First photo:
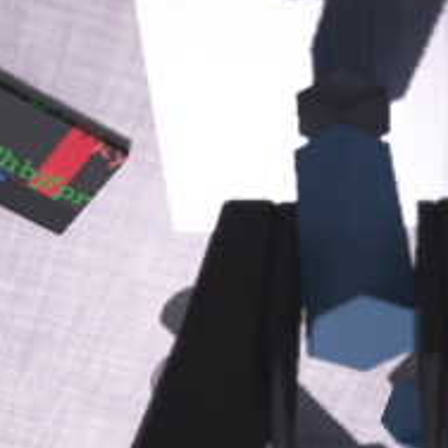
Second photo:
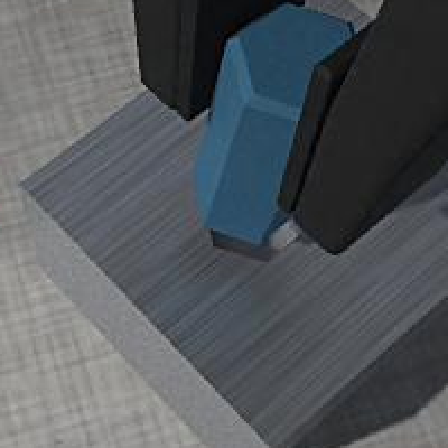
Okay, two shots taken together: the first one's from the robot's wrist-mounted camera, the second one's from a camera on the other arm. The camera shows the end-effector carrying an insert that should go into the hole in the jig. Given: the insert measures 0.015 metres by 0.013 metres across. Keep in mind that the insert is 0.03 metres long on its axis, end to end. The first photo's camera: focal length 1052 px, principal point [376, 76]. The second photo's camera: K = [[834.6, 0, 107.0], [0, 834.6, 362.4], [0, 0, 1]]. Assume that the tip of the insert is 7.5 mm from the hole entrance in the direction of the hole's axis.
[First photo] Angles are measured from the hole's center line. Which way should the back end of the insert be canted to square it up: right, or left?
It should be canted left.
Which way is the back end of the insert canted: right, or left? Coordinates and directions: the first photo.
It's canted right.
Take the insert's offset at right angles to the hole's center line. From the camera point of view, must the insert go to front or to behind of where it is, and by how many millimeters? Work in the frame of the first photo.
To front, 2.7 mm
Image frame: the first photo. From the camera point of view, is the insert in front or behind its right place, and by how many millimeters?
Behind, 2.7 mm
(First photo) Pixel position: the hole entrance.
[343, 113]
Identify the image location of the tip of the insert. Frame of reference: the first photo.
[341, 163]
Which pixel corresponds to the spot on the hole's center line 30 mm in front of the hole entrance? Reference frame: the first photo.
[343, 272]
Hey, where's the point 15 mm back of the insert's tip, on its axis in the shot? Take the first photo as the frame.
[351, 241]
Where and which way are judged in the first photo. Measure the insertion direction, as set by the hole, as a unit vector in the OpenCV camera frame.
[-0.03, -0.59, 0.81]
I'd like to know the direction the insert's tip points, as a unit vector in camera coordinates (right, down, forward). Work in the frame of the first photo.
[-0.11, -0.58, 0.81]
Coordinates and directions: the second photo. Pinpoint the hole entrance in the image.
[252, 214]
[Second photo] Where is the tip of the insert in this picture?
[244, 196]
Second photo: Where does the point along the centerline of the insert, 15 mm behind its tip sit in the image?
[268, 137]
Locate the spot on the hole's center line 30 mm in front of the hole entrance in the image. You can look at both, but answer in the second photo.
[291, 77]
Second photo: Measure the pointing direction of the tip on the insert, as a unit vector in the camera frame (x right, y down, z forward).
[-0.03, 0.27, 0.96]
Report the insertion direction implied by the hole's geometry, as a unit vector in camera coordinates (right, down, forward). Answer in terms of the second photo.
[0.03, 0.33, 0.94]
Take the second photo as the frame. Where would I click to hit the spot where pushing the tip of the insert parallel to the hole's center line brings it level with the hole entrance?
[237, 224]
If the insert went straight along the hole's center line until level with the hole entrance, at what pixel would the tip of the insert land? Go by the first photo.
[341, 128]
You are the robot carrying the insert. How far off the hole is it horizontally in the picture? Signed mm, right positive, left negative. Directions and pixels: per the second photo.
-1.8 mm
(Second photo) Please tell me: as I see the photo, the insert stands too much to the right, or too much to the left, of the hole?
Too much to the left
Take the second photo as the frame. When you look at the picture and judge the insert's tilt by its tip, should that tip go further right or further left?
The tip should go further right.
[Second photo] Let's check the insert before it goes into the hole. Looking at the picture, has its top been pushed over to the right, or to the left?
Right
